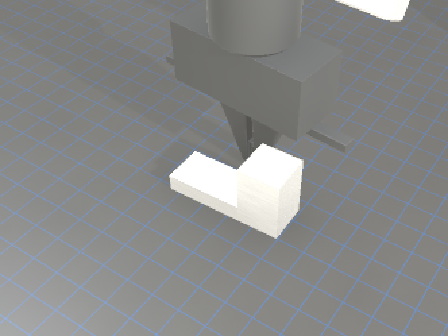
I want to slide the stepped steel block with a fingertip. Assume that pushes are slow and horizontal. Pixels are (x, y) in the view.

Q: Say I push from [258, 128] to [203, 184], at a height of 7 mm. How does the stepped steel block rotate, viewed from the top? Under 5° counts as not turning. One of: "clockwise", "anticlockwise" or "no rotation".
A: anticlockwise
